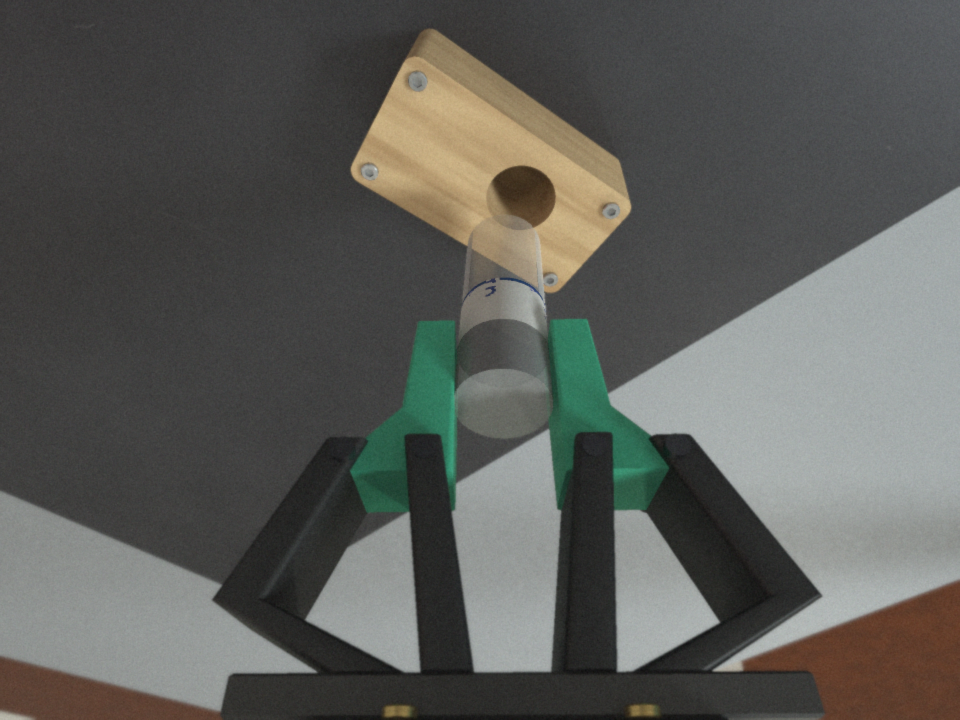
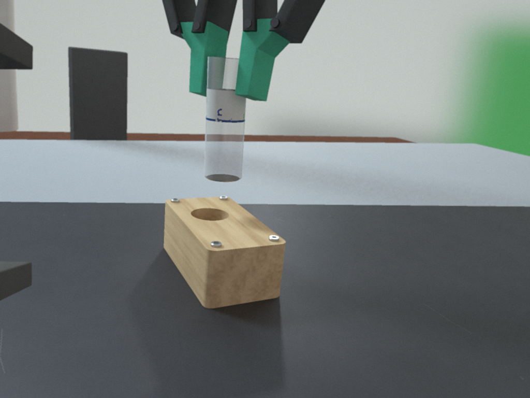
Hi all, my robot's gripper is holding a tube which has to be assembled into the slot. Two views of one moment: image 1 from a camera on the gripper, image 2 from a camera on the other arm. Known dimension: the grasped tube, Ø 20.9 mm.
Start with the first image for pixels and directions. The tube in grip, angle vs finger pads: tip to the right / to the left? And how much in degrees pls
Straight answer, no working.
Right, 2°

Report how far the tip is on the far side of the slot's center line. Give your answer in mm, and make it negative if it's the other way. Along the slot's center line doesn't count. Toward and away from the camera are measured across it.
3.9

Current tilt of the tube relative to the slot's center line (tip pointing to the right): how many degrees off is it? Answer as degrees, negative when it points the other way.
-2
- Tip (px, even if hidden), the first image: (503, 245)
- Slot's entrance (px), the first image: (520, 199)
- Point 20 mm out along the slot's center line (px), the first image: (519, 231)
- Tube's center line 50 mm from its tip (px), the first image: (503, 361)
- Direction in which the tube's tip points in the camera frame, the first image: [0.04, -0.67, 0.74]
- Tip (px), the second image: (222, 177)
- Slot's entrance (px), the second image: (210, 214)
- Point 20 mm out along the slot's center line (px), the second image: (212, 180)
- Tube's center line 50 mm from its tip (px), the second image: (226, 85)
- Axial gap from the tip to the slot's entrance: 21.5 mm
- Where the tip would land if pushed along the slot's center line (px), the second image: (220, 214)
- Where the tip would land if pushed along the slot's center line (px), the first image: (506, 210)
